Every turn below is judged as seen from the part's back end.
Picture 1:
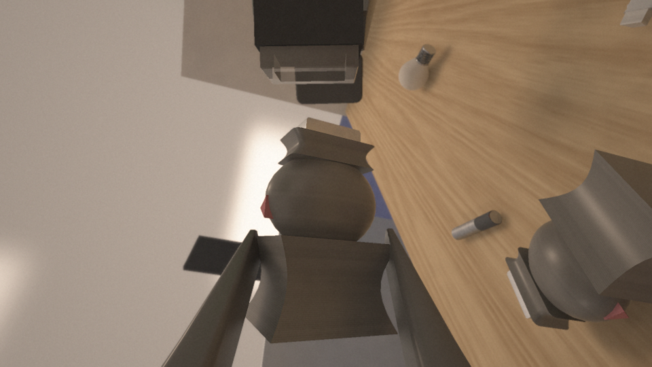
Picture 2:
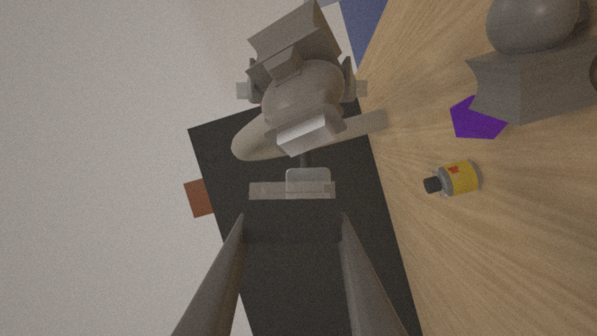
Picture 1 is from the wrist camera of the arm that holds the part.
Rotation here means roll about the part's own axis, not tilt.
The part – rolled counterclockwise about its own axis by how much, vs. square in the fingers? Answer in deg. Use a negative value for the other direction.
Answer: -28
